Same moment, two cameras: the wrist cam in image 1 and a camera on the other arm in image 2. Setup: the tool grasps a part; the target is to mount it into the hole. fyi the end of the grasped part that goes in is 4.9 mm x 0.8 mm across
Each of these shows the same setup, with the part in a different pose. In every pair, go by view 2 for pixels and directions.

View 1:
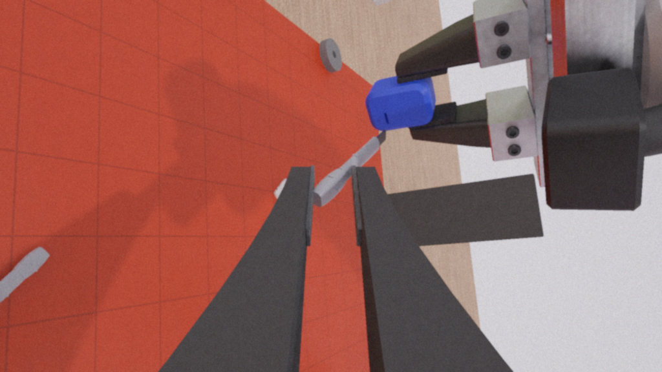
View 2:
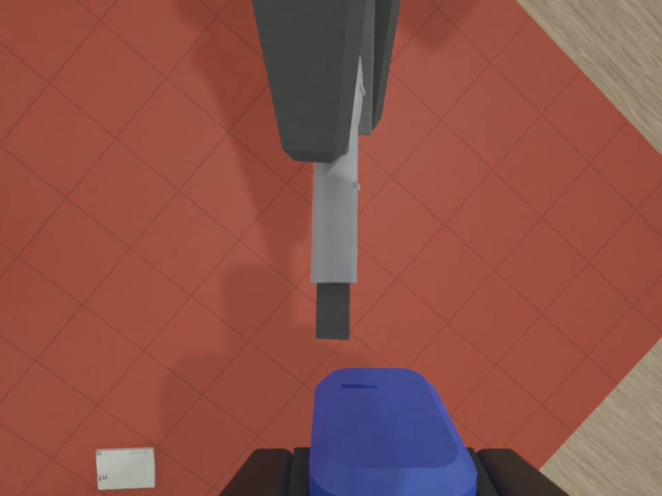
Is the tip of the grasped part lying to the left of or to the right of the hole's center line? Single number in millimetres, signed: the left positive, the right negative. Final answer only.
3.9

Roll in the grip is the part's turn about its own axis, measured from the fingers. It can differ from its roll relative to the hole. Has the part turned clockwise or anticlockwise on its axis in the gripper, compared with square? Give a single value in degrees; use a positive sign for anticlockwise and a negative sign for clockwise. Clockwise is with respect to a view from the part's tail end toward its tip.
4

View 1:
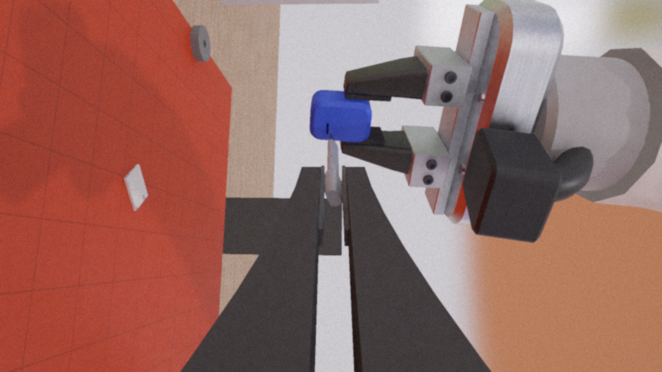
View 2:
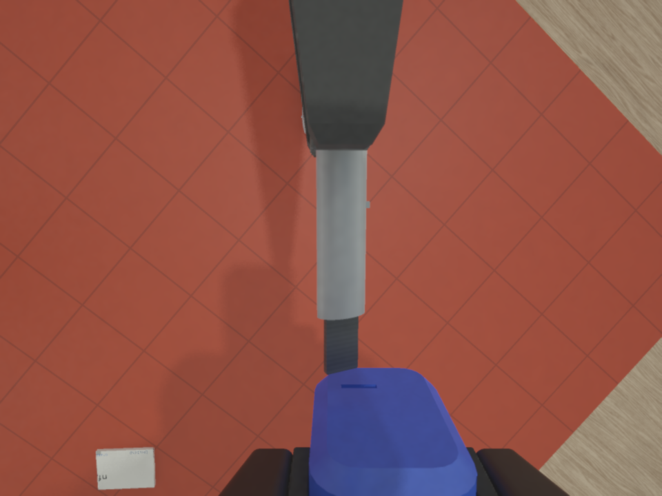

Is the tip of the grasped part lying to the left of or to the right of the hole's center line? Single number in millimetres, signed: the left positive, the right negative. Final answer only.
2.5

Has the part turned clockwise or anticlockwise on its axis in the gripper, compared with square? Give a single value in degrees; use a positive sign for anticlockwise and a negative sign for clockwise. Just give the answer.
23

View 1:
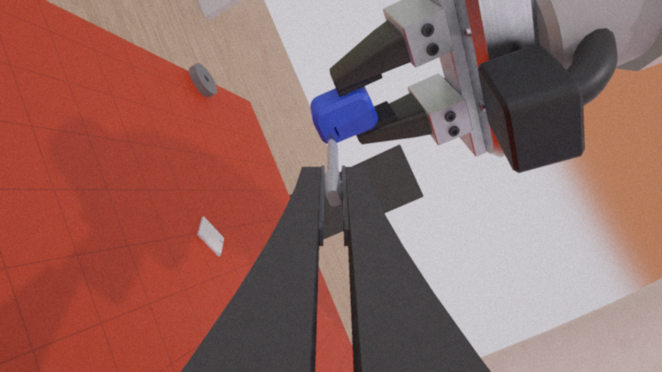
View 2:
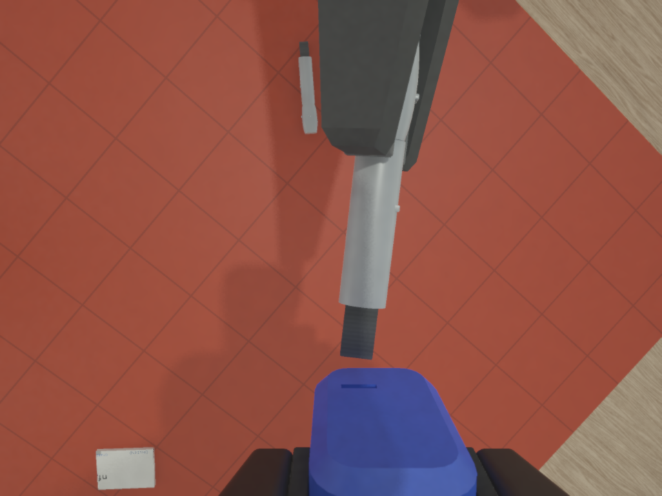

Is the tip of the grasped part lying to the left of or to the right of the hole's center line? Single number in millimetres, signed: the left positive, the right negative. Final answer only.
0.5

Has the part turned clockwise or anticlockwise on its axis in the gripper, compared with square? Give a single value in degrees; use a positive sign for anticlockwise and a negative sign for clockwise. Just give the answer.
20

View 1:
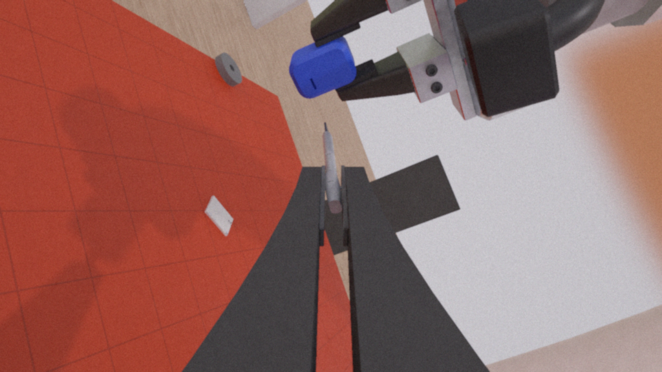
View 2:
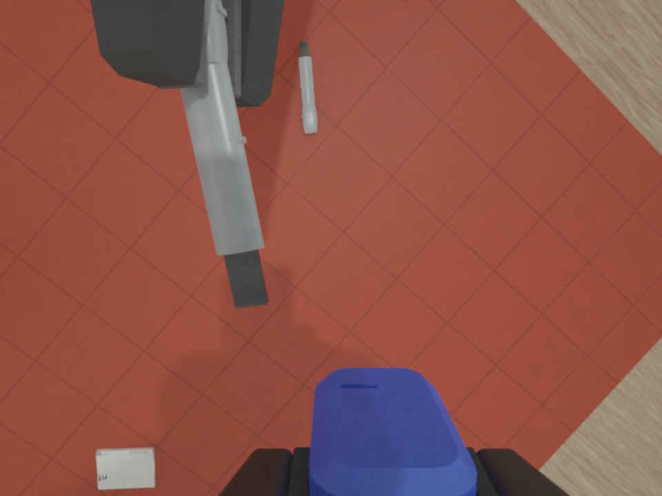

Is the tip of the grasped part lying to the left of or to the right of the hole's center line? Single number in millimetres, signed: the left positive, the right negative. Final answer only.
15.2

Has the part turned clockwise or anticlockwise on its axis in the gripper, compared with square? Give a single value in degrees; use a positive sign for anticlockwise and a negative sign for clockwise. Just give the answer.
13
